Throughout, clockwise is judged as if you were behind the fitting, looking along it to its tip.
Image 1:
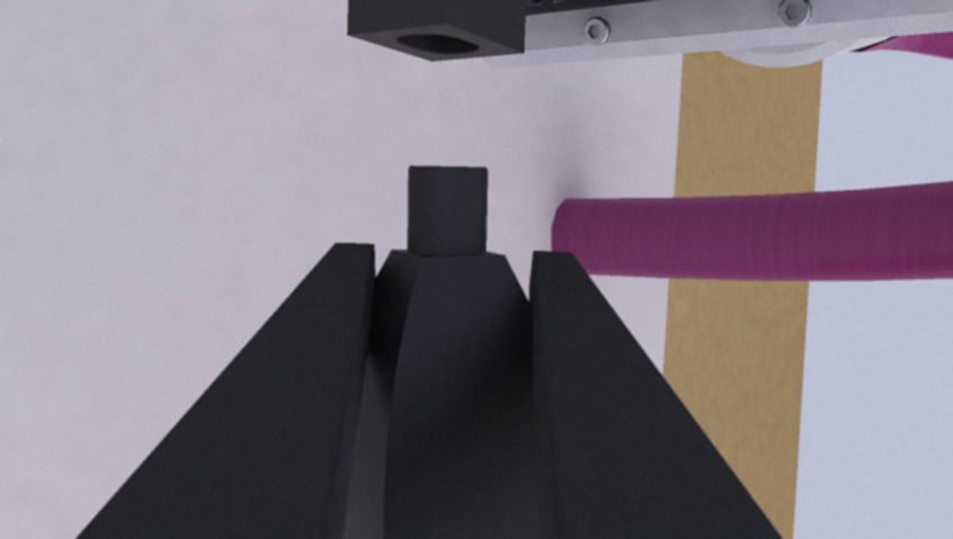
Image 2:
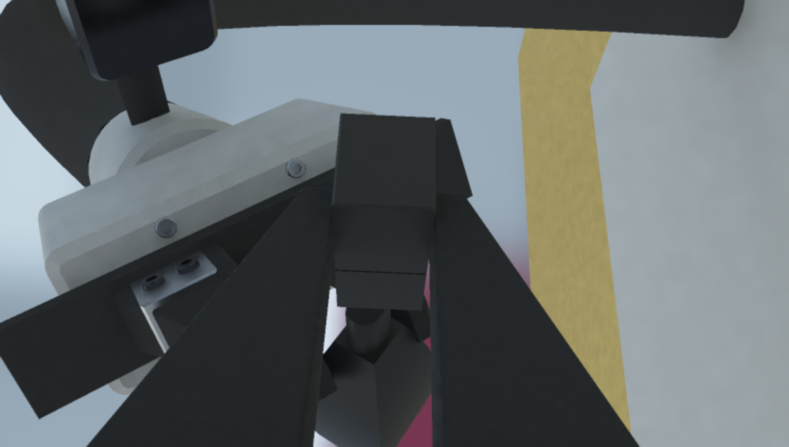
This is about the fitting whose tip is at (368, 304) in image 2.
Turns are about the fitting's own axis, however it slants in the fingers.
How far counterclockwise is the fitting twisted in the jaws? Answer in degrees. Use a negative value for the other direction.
-24.7

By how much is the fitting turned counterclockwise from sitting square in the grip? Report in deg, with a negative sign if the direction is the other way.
-24.7
